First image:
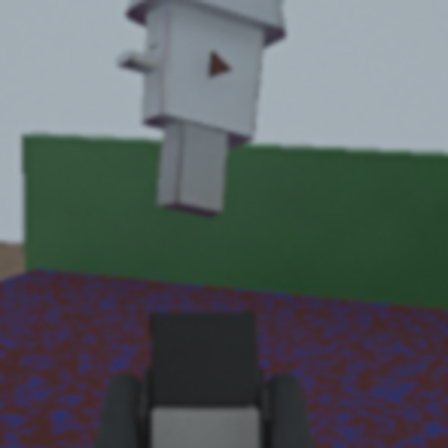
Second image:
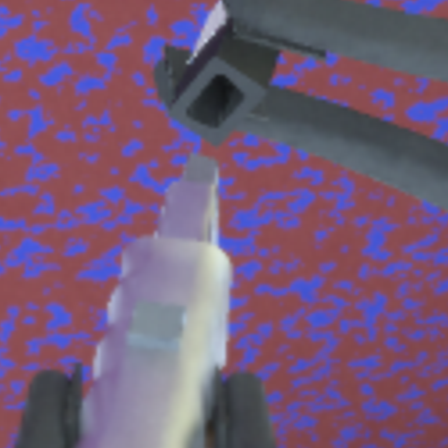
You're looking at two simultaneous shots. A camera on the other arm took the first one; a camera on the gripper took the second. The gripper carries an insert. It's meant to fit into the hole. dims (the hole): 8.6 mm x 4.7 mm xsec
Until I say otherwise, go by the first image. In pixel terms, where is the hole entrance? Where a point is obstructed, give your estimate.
(202, 320)
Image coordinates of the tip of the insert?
(192, 209)
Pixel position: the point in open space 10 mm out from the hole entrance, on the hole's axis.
(200, 235)
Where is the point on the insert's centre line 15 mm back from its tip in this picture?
(201, 87)
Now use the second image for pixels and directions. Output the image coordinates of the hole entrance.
(216, 103)
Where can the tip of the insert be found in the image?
(202, 178)
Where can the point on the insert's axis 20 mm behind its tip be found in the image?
(178, 290)
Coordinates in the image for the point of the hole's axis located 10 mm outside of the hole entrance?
(197, 151)
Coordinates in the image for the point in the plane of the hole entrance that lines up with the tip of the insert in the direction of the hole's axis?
(225, 117)
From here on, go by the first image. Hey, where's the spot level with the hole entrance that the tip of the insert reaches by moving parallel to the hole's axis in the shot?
(193, 316)
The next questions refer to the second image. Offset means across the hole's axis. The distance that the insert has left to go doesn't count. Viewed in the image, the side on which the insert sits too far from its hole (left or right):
Right
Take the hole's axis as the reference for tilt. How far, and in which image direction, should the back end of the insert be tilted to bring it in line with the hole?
5° to the left
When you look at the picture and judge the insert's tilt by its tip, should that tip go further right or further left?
The tip should go further right.
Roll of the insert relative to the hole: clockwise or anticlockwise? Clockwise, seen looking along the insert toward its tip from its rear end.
Anticlockwise
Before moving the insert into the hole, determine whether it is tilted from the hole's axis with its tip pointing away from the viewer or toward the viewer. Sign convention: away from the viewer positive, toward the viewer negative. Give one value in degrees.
4
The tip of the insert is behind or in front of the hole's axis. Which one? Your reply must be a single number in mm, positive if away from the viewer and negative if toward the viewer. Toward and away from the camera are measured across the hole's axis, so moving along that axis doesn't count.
1.6
